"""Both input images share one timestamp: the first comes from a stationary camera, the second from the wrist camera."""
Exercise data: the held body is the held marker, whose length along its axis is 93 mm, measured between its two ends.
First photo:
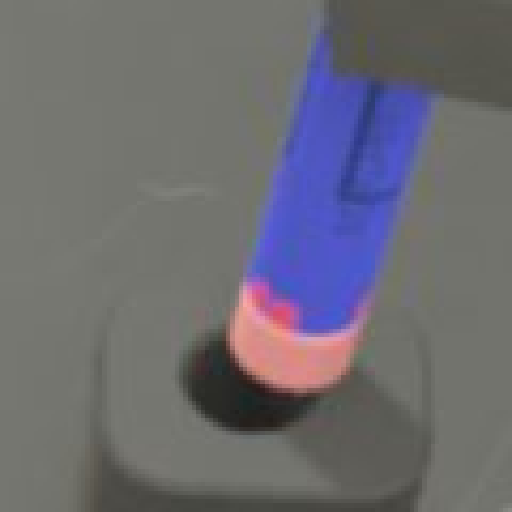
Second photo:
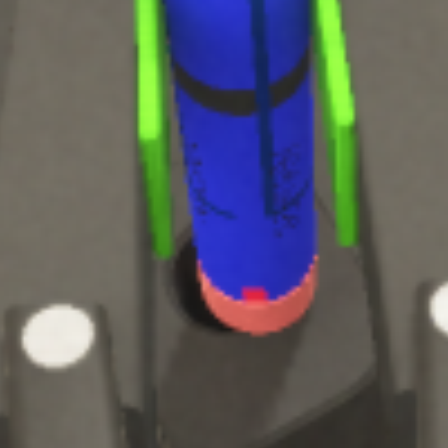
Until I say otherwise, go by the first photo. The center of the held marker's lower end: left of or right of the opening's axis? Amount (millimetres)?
3.5 mm right
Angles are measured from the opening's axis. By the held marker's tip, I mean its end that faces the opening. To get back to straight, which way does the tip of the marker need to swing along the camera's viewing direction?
Away from the camera
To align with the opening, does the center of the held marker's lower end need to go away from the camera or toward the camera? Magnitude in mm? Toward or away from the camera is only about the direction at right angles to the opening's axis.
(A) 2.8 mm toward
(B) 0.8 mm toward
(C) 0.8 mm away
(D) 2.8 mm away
A
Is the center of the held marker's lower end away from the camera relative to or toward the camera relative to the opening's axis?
away
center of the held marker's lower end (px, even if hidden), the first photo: (289, 350)
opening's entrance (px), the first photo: (250, 378)
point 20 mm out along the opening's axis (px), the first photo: (274, 260)
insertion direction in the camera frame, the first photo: [0.00, 0.54, 0.84]
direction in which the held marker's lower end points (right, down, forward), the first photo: [-0.07, 0.60, 0.80]
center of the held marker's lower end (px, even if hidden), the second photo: (258, 280)
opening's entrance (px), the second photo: (229, 270)
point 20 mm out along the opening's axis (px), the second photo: (202, 189)
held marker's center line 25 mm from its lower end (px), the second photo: (250, 181)
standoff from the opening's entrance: 2.5 mm
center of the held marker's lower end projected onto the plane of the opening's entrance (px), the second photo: (261, 289)
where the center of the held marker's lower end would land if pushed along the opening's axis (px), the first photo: (286, 365)
